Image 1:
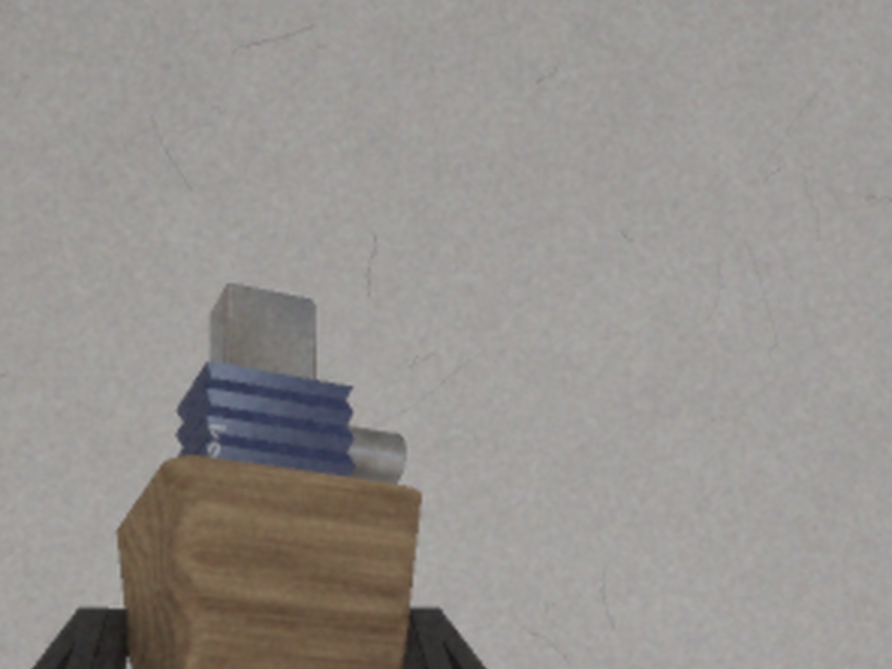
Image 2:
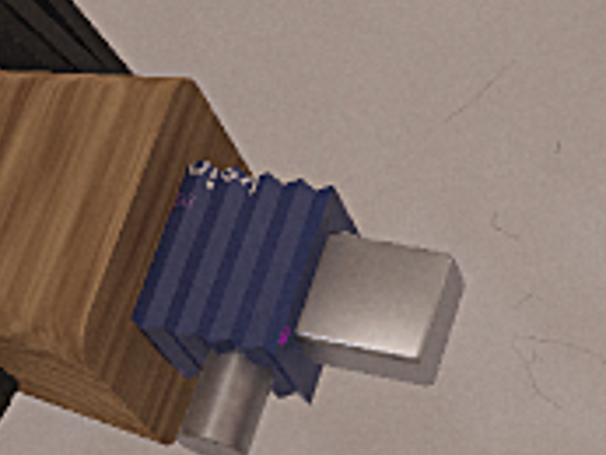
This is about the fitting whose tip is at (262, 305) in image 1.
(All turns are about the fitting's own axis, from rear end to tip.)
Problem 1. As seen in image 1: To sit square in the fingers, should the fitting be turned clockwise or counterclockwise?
Counterclockwise
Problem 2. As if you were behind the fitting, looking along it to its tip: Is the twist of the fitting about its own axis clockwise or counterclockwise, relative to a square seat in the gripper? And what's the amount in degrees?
Clockwise, 20°
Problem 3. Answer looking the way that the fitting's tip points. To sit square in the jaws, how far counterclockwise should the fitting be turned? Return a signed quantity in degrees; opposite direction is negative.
20
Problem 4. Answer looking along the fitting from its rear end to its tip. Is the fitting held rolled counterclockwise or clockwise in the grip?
Clockwise
